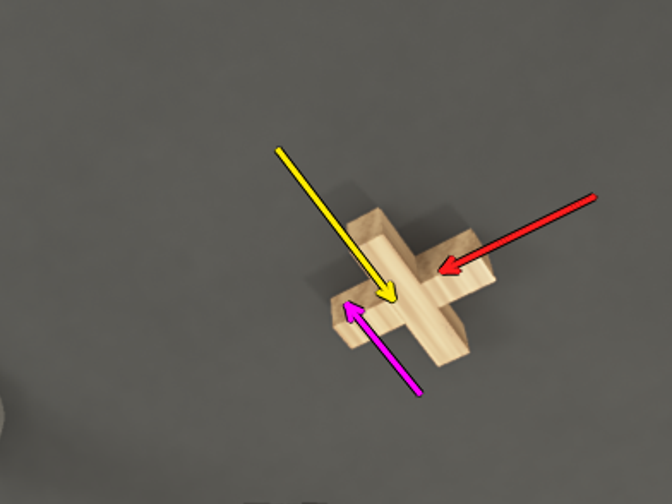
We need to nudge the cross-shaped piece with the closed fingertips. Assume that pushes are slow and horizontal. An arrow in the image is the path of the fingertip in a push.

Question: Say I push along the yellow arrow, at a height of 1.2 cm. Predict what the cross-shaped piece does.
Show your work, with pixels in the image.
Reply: The push goes from [278, 150] to [392, 299].
In the image, it goes mostly down.
The center of mass is at [409, 290]. Projected to the push's height, it's at [410, 295].
The push's line passes left of the center of mass.
Pushing down, left of the center of mass, turns it counterclockwise.
Answer: It slides, and turns counterclockwise by about 5° (seen from above).
